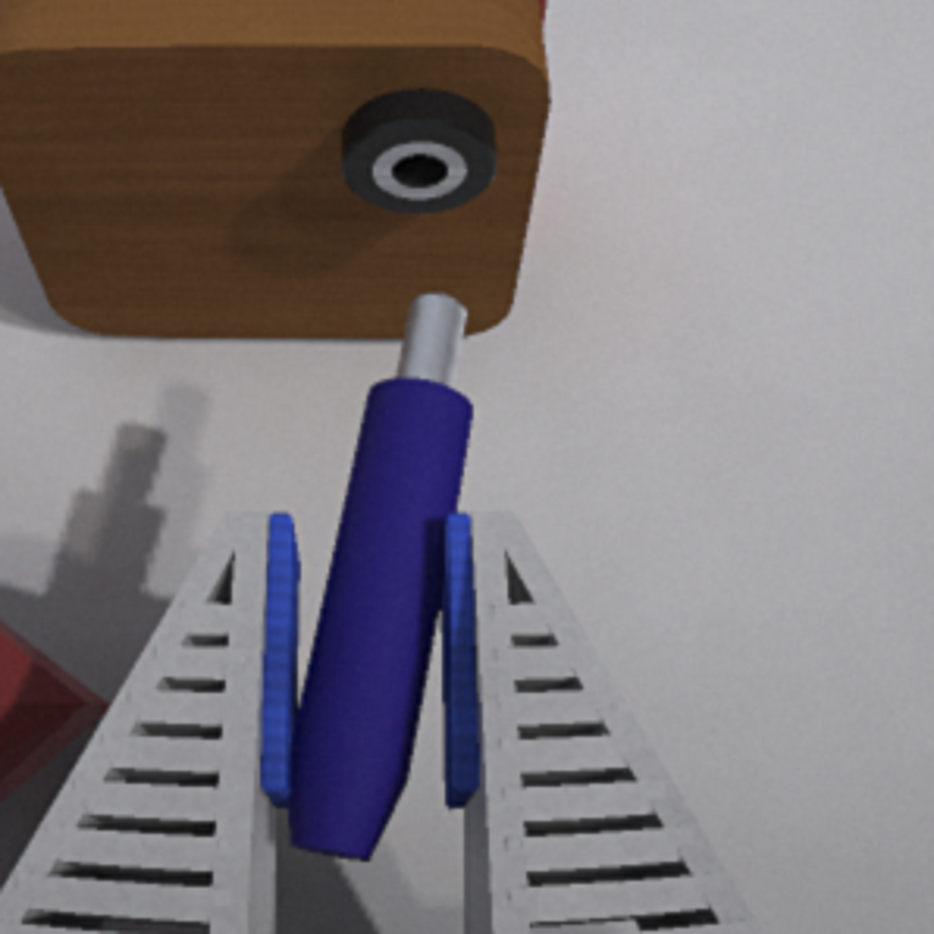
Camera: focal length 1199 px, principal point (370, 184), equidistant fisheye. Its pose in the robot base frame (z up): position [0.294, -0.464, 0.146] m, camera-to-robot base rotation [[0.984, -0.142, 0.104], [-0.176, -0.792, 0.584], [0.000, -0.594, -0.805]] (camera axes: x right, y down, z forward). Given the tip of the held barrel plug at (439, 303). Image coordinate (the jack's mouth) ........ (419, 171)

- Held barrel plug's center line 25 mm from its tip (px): (393, 544)
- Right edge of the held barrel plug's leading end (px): (459, 305)
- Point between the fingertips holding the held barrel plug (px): (370, 537)
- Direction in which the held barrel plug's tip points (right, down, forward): [0.19, -0.78, 0.59]
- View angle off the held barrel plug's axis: 59°
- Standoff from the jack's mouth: 1.9 cm
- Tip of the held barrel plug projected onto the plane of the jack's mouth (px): (433, 147)
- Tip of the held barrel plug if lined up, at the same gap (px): (424, 324)

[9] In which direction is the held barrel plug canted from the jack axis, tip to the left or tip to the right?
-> Right

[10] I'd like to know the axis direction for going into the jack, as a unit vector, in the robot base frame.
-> [0.18, 0.98, 0.00]

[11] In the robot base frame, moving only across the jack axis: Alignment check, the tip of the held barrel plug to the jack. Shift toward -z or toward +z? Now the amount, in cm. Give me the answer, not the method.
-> 0.4 cm -z

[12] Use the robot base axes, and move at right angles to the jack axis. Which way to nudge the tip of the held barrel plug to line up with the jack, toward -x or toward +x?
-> -x

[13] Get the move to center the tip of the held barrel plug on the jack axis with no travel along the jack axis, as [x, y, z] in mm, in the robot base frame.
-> [-1.3, 0.2, -4.1]

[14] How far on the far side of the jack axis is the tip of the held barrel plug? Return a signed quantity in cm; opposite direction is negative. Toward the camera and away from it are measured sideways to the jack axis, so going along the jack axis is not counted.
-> -0.4

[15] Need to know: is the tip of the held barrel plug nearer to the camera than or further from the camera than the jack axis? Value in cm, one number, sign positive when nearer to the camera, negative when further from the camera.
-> +0.4

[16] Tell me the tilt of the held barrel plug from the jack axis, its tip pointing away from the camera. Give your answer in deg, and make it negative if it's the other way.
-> +1
